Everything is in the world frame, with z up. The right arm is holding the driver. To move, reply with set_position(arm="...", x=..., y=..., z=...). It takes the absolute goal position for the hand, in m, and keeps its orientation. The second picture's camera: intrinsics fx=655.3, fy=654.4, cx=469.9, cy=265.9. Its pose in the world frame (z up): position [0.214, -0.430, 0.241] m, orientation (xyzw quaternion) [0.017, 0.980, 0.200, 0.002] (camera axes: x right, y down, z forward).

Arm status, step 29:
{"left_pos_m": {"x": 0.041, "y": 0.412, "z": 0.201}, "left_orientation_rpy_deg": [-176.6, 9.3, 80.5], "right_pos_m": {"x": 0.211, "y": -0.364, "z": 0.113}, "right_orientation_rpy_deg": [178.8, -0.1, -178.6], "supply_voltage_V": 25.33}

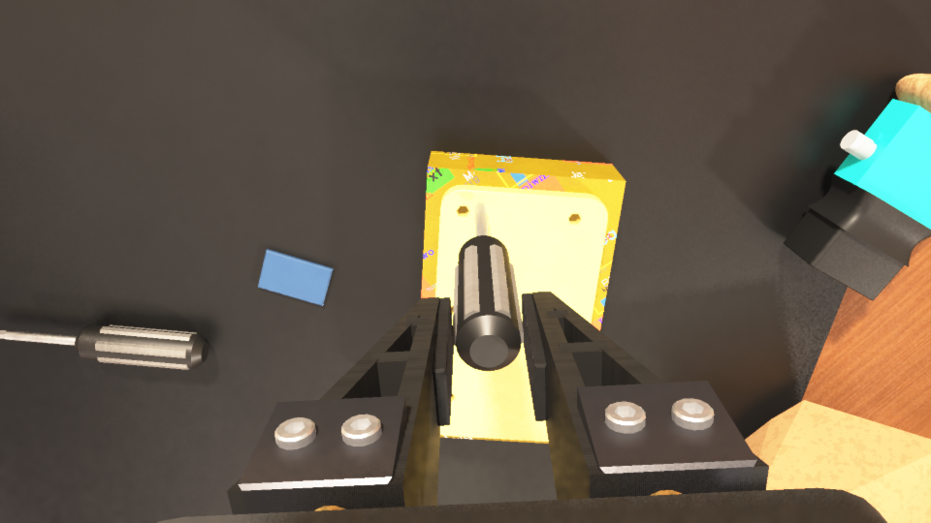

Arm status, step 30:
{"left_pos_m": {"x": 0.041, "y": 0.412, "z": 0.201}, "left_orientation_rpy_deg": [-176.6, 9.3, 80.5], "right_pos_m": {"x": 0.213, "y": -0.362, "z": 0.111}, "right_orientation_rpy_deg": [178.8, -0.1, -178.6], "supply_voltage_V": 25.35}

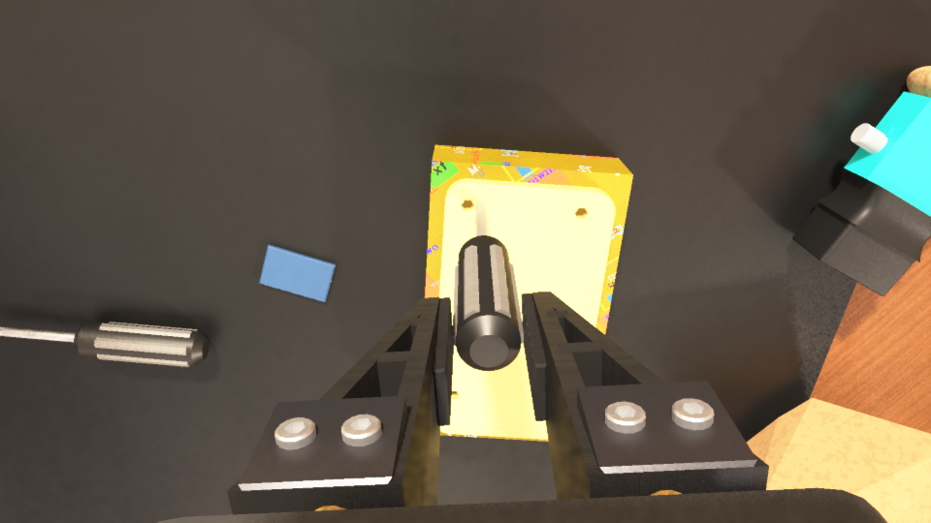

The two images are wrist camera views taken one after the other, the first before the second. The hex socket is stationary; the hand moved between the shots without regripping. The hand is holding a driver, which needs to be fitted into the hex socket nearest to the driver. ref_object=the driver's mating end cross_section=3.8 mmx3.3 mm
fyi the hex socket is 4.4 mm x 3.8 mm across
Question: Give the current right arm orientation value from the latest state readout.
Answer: [178.8, -0.1, -178.6]

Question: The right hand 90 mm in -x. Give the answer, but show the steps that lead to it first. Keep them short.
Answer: Now at {"x": 0.213, "y": -0.362, "z": 0.111}
Move by {"x": -0.090, "y": 0.000, "z": 0.000}
x: 0.213 - 0.090 = 0.123
y: -0.362 + 0.000 = -0.362
z: 0.111 + 0.000 = 0.111
Answer: set_position(arm="right", x=0.123, y=-0.362, z=0.111)

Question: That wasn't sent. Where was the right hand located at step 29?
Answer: {"x": 0.211, "y": -0.364, "z": 0.113}
